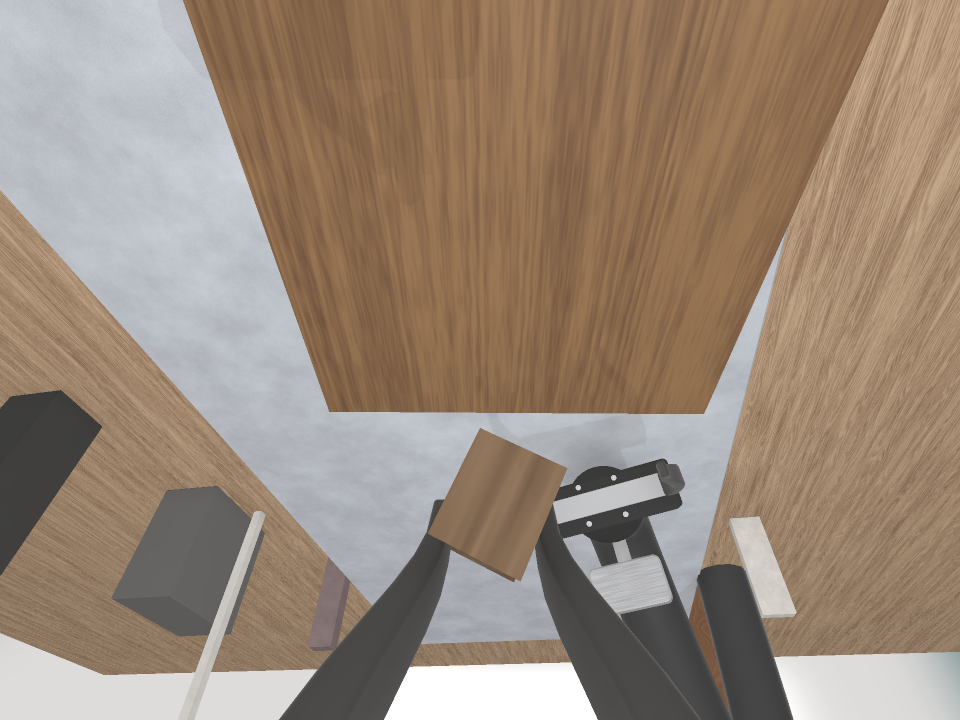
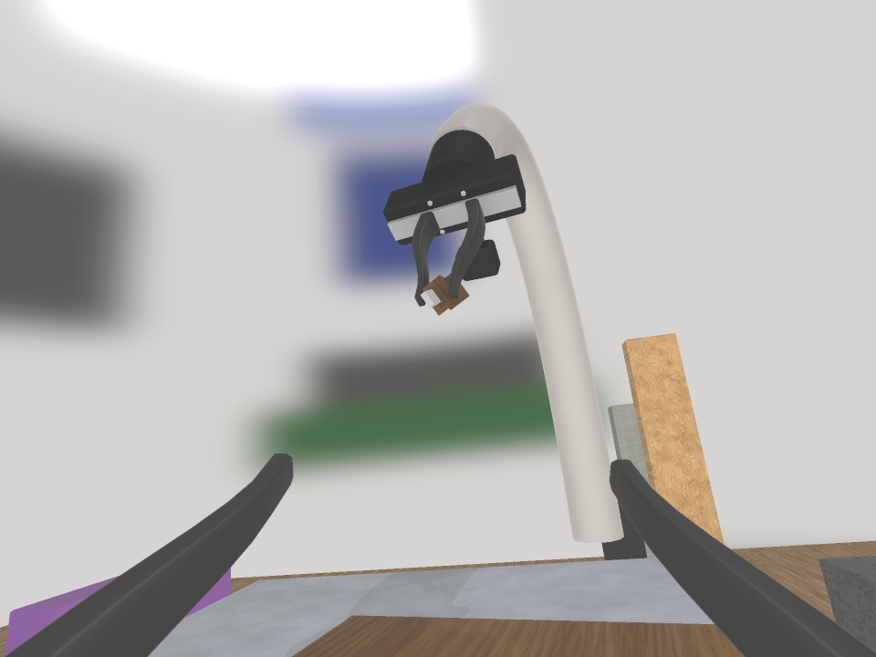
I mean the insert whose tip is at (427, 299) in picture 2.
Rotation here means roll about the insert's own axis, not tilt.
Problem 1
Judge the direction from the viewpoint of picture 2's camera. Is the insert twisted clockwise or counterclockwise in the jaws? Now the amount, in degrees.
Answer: 25° counterclockwise
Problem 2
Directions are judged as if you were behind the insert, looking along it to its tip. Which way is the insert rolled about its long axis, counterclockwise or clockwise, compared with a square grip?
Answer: clockwise
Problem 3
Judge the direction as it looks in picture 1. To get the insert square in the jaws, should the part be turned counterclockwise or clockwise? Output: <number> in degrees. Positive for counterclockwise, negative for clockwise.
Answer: 25
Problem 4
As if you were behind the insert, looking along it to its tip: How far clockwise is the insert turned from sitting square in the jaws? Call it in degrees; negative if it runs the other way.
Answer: 25
